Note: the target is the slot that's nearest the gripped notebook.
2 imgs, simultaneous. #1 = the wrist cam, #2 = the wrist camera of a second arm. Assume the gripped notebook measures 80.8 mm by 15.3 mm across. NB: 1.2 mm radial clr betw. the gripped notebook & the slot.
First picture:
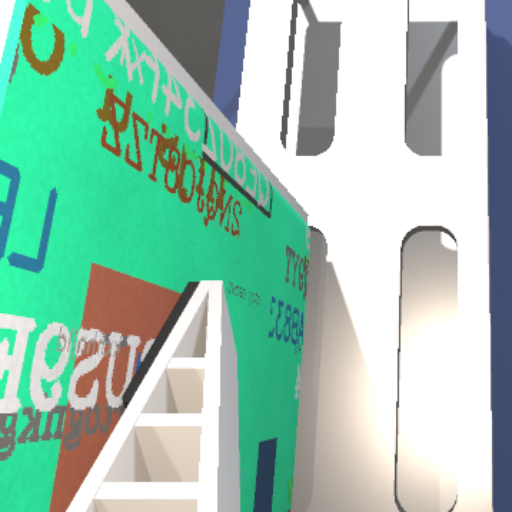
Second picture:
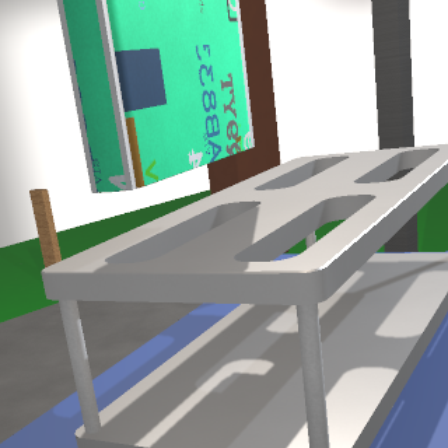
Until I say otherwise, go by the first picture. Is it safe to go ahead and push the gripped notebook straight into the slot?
Yes. It's lined up and straight, so slide it straight in.
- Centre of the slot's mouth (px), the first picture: (290, 363)
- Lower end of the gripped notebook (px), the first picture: (272, 362)
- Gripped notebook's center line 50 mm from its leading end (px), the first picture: (204, 352)
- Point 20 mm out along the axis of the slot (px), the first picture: (272, 360)
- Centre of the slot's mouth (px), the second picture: (191, 228)
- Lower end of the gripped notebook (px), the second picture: (182, 167)
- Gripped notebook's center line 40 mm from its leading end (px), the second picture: (163, 28)
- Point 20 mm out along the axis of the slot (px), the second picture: (182, 164)
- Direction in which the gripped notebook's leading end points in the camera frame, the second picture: [0.15, 0.94, 0.32]
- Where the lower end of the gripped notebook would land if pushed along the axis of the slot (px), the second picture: (191, 228)
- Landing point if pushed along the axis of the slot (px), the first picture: (290, 365)
